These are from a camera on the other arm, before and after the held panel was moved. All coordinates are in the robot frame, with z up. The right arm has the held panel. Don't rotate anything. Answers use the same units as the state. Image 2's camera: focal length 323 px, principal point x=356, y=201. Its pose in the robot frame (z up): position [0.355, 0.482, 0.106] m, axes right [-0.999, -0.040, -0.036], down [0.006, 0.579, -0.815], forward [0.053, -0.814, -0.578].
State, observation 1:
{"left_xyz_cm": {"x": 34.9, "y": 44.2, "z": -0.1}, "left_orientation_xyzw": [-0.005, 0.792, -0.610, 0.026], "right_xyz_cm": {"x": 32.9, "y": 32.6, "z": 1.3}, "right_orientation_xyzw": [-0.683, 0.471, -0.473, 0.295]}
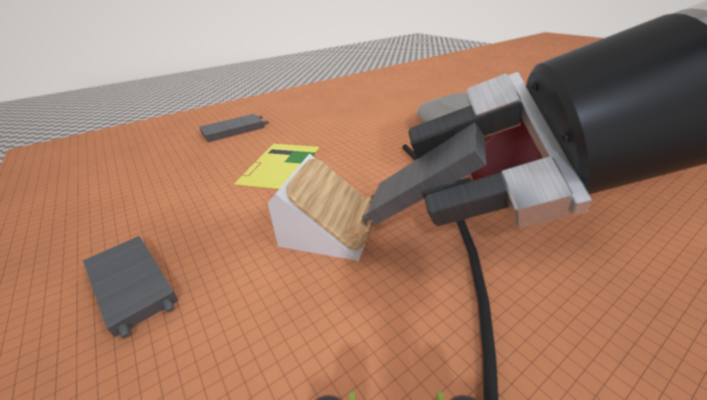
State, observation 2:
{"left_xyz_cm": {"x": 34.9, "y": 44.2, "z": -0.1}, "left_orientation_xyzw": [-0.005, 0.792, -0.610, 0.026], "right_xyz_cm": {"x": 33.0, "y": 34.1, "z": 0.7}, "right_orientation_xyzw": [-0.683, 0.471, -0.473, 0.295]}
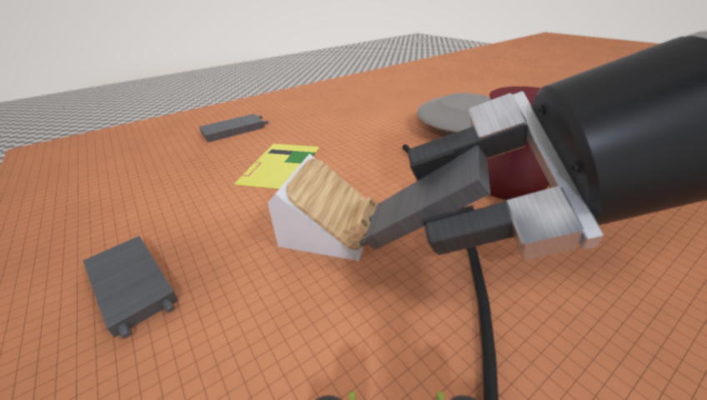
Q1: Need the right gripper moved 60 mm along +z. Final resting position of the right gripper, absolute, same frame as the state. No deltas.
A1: {"x": 33.0, "y": 34.1, "z": 6.7}
